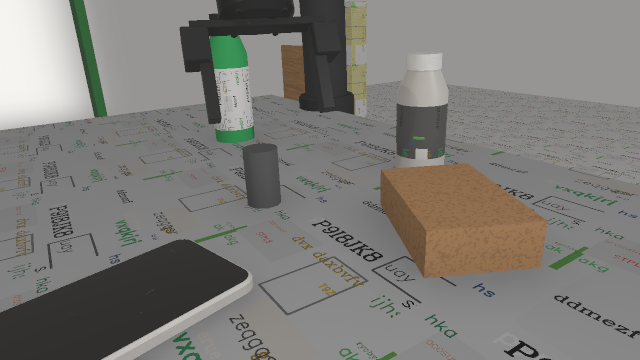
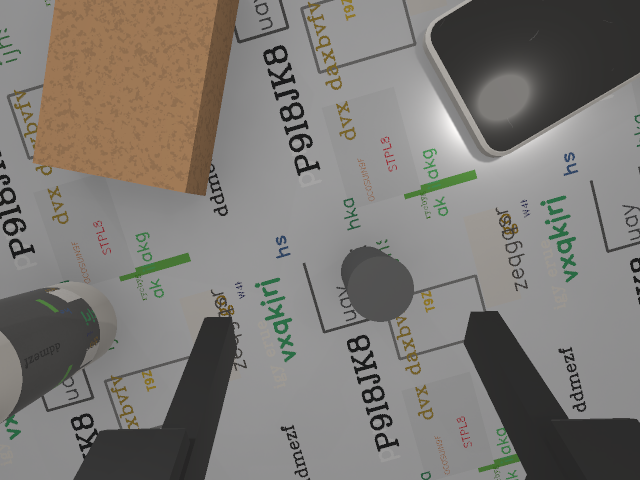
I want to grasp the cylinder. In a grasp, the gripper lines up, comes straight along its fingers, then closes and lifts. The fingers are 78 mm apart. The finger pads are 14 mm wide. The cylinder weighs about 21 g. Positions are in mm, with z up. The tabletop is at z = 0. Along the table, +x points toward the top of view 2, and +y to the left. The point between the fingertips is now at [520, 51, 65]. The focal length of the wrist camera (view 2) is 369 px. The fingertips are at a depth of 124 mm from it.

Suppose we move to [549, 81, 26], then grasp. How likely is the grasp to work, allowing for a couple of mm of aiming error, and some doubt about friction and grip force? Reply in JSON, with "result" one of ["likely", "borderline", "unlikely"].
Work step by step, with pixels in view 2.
Open fingertips: [185, 239] and [363, 235]
Their height above the table: 26 mm
Way in: a finger hits the cylinder at [370, 276].
Answer: {"result": "unlikely"}

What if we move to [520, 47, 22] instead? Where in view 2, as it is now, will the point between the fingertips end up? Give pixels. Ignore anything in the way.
[350, 299]

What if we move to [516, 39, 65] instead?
[385, 339]

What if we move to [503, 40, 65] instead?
[384, 379]

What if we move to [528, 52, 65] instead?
[347, 305]
